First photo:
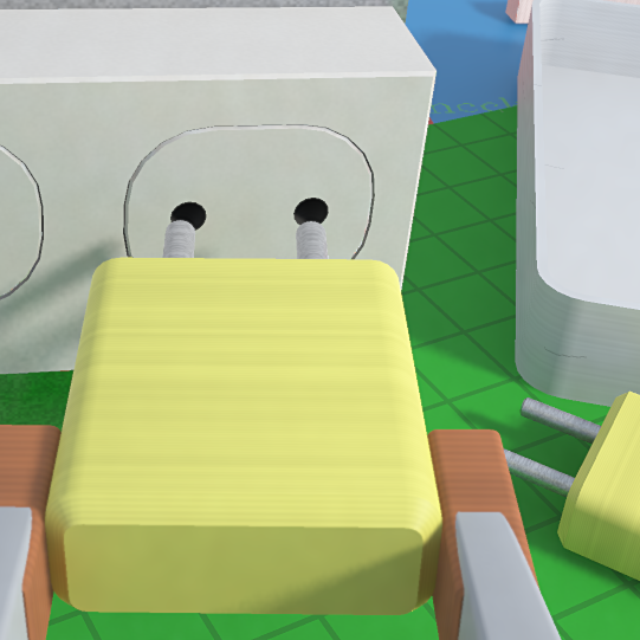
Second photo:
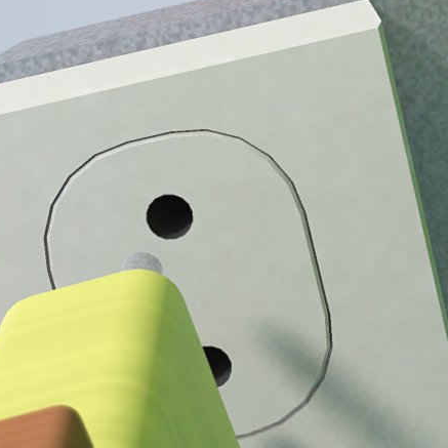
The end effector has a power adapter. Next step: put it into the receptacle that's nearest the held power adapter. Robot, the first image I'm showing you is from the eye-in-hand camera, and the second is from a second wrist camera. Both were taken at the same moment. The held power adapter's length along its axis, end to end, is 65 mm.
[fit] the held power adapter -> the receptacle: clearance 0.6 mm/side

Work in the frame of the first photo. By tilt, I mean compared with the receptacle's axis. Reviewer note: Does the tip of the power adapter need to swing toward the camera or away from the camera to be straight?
The tip needs to swing 4.3° toward the camera.

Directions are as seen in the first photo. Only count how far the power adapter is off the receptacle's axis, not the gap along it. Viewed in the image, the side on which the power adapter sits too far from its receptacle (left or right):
Left

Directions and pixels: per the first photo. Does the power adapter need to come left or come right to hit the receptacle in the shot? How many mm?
Right, 1.4 mm

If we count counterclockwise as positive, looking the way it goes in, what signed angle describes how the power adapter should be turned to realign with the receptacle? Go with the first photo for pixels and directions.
-3.3°

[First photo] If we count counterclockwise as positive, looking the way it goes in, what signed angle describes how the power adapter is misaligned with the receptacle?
3.3°

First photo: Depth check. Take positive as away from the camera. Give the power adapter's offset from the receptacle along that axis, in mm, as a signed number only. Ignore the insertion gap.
-2.5

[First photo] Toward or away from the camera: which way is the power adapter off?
Toward the camera

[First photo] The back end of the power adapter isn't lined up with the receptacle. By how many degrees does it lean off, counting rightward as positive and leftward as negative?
-9.3°

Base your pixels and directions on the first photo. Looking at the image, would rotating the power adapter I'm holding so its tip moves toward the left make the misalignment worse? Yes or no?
No

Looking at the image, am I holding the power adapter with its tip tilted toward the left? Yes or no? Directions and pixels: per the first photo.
No
